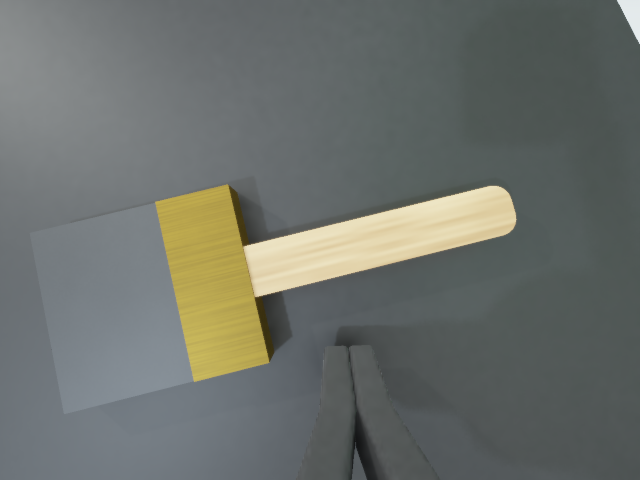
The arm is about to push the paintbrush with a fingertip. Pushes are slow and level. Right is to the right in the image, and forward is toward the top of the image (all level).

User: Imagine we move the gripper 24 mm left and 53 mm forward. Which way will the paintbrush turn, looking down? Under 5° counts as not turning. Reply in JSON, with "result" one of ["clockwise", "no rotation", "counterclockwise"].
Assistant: {"result": "counterclockwise"}

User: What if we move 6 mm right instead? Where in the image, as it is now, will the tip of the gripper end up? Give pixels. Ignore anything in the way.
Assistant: (364, 366)

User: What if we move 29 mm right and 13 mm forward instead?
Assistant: (427, 331)

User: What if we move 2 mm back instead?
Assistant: (348, 372)
